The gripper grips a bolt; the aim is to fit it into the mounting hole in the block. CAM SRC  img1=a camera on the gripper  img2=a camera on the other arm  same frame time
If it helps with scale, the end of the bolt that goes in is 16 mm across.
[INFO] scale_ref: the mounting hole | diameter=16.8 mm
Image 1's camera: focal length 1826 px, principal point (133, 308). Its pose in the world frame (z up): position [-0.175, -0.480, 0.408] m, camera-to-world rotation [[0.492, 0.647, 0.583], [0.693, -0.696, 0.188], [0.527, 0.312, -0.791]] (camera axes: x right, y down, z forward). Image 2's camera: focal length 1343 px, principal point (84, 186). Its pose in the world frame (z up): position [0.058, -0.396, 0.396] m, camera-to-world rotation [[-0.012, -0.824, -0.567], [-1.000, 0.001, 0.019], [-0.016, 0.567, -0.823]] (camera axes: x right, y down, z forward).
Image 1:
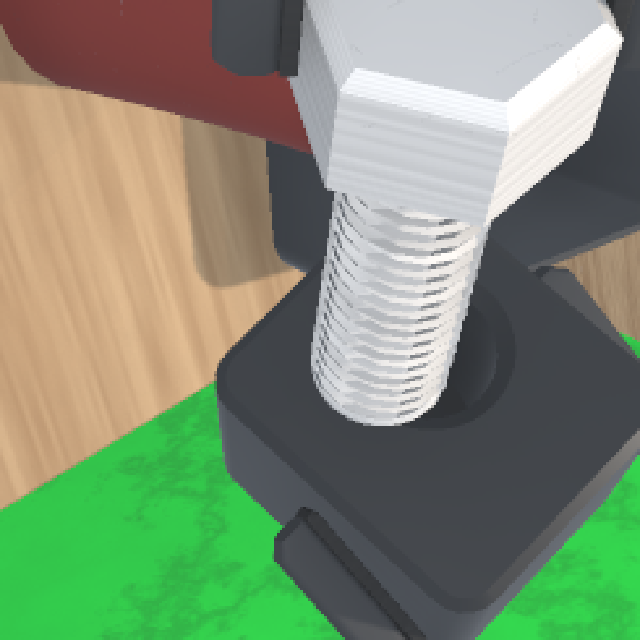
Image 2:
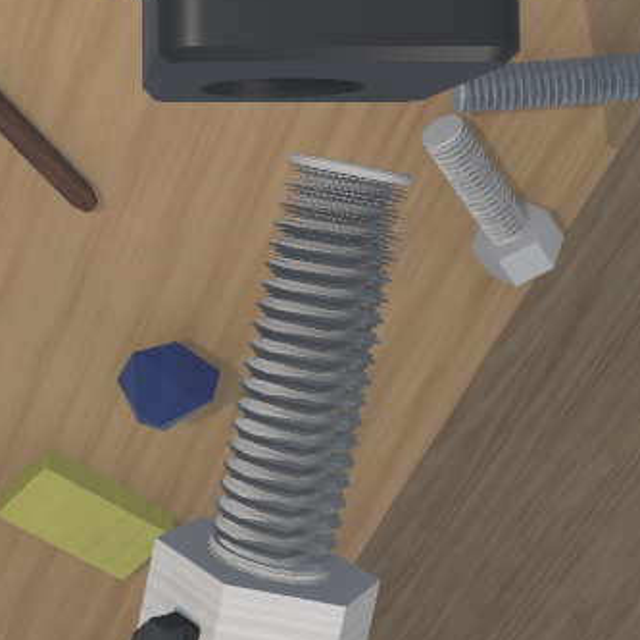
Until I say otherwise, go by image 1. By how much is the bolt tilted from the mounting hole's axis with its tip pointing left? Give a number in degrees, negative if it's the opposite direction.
1

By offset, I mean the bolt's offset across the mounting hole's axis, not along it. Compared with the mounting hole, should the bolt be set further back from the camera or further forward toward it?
Further back

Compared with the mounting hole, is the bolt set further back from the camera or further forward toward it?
Further forward

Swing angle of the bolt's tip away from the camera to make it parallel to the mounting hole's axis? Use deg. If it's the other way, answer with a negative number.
13

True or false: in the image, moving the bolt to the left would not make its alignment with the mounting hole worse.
False

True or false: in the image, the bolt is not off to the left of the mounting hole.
False
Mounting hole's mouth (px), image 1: (428, 347)
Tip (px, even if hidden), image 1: (377, 369)
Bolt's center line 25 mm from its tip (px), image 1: (402, 251)
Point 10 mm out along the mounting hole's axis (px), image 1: (435, 320)
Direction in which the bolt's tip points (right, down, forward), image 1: [0.01, 0.52, 0.85]
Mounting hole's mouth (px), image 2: (281, 88)
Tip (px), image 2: (350, 163)
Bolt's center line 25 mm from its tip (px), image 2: (309, 361)
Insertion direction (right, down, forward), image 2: [0.00, -1.00, 0.04]
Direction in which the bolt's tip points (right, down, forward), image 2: [0.19, -0.98, -0.06]
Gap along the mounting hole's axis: 9.1 mm
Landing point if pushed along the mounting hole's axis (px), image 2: (350, 89)
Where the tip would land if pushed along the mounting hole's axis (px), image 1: (374, 391)

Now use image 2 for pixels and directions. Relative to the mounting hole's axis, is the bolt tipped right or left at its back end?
Left

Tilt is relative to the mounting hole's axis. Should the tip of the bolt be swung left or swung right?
It should be swung left.

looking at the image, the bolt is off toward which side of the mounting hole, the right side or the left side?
the right side

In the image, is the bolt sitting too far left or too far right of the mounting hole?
Right
